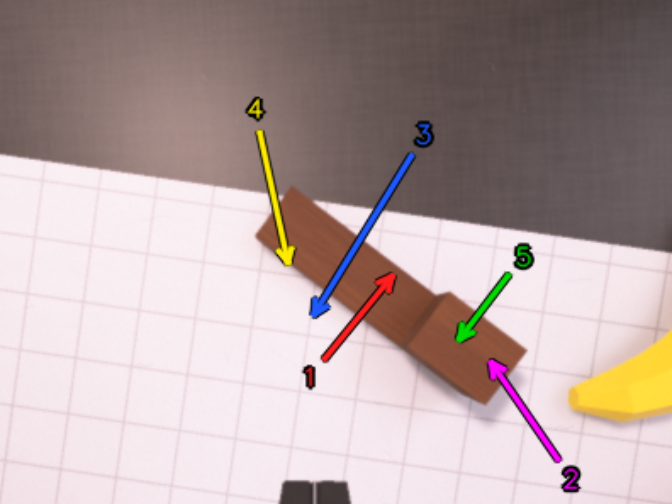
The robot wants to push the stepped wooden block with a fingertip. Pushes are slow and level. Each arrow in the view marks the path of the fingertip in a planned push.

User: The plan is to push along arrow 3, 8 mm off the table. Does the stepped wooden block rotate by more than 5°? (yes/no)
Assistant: yes
